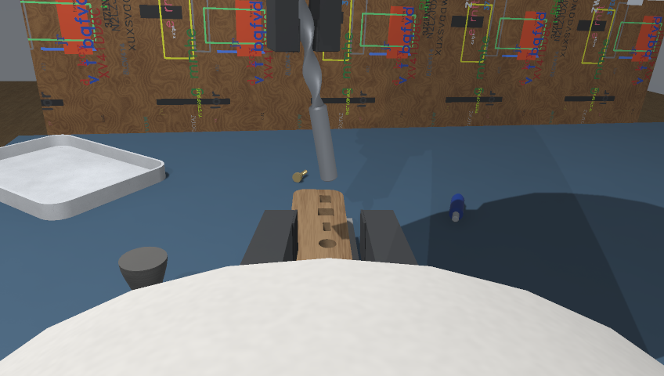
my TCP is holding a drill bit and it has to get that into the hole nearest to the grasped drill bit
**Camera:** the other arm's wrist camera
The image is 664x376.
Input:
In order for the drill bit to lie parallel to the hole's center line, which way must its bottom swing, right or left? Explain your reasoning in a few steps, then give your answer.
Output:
Bottom at [329, 178]
50 mm back along its center line: [314, 86]
If it were straight, that would be at [333, 84]
The difference has a component of 18.9 px left
At about 2.05 px/mm, that's 18.9 / 2.05 = 9.2 mm
Its tail end leans asin(9.2 / 50) = 11° that way, so its bottom points right
Final answer: Left
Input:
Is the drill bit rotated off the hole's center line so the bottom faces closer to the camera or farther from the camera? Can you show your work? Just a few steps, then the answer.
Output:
If it were straight, the drill bit would be seen about 68° from end-on
It's seen about 64° from end-on
Its tail end leans 68 - 64 = 4° closer to the camera, so its bottom points farther from the camera
Final answer: Farther
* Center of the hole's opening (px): [327, 243]
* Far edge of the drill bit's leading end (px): [329, 175]
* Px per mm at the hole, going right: 1.8
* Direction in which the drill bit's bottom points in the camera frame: [0.15, 0.88, 0.45]
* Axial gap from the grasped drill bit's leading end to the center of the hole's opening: 38.0 mm
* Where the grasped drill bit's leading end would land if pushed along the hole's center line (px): [326, 240]
